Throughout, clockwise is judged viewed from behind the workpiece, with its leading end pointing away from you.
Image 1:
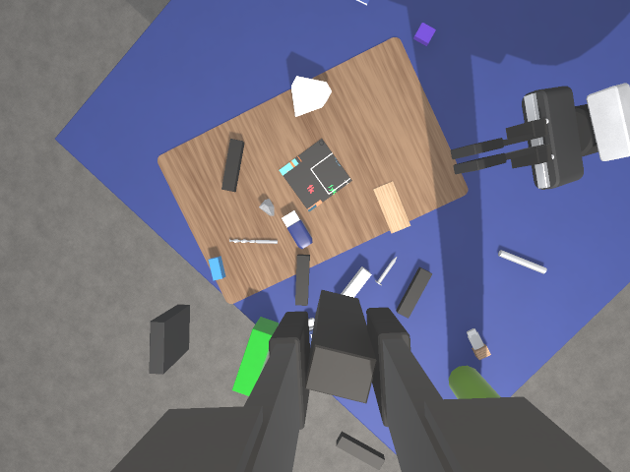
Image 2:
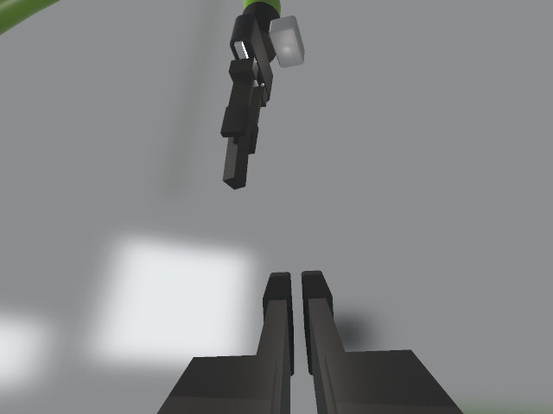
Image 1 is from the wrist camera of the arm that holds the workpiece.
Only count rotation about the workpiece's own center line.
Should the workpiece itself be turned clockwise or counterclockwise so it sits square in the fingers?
counterclockwise
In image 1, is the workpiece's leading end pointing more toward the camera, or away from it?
away
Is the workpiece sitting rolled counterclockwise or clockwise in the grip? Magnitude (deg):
16 degrees clockwise
